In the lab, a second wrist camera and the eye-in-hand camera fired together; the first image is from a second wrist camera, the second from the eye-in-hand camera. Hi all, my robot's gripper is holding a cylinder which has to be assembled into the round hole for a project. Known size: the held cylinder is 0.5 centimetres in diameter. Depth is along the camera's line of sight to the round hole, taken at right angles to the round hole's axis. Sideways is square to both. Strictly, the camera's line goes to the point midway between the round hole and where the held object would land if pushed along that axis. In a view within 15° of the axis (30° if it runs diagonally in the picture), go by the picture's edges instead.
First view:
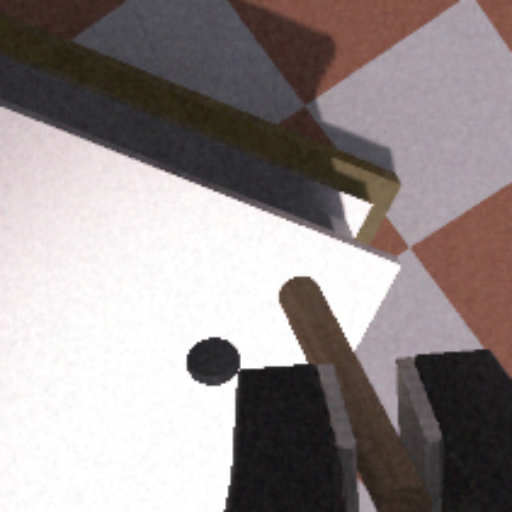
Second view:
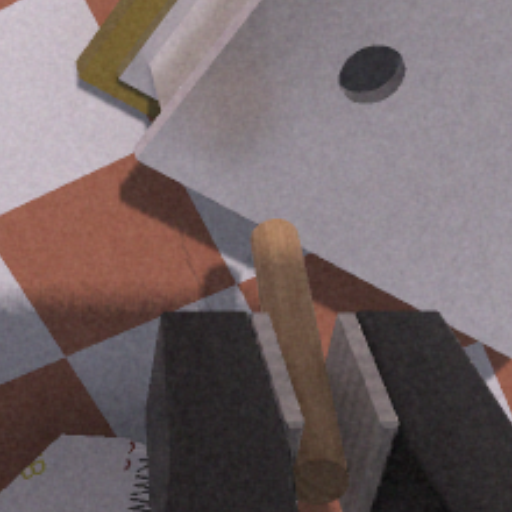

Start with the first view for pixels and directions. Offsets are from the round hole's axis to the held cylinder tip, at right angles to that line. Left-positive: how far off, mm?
-11.9 mm
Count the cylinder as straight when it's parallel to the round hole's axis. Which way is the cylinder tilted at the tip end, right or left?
Left
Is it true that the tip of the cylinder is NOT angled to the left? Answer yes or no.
no
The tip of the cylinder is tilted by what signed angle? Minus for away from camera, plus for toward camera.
+4°
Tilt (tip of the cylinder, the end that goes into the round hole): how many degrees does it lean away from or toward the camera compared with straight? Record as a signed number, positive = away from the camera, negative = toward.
-4°
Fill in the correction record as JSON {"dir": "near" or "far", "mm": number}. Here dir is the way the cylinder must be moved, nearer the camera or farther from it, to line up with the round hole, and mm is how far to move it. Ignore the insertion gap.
{"dir": "far", "mm": 12.2}
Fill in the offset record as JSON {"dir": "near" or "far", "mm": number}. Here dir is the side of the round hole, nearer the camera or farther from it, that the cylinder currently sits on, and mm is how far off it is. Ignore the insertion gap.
{"dir": "near", "mm": 12.2}
